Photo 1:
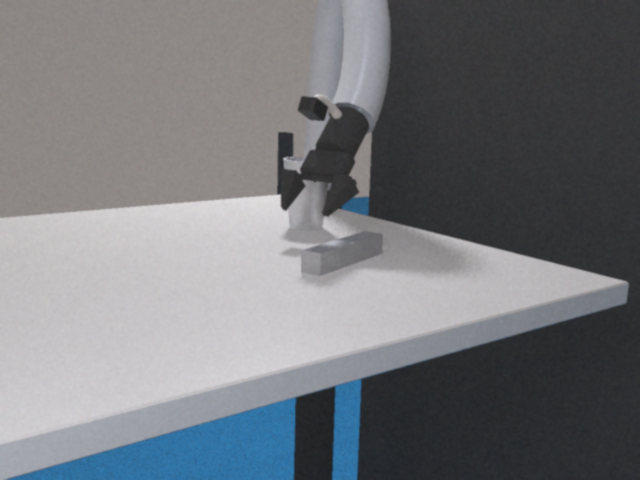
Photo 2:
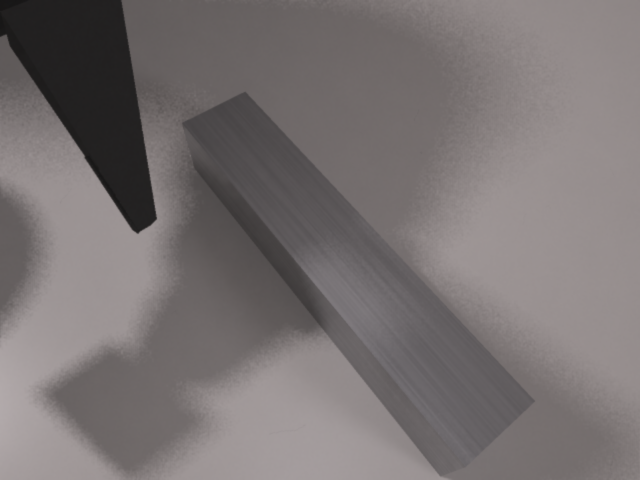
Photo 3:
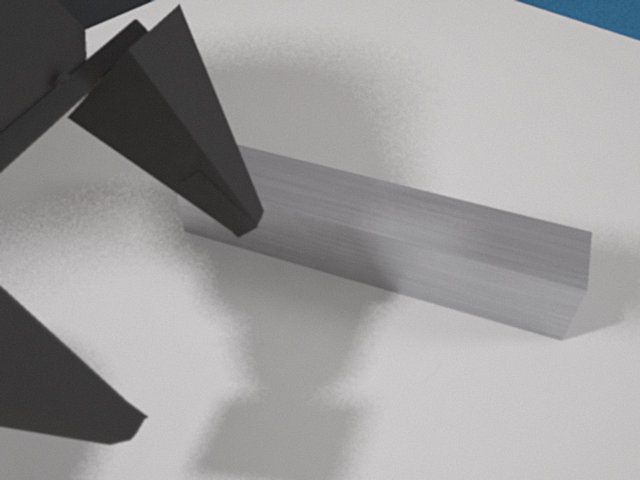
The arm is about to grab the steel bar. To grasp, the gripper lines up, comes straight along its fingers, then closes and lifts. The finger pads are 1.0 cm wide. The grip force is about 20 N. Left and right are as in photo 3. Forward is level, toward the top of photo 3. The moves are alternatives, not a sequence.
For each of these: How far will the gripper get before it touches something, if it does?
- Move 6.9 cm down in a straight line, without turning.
About 5.4 cm
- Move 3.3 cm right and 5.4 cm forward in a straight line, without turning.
All the way
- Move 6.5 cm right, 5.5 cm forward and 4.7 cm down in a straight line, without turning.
About 4.9 cm
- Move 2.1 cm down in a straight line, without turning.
All the way
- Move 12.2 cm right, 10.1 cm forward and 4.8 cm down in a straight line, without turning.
About 7.9 cm
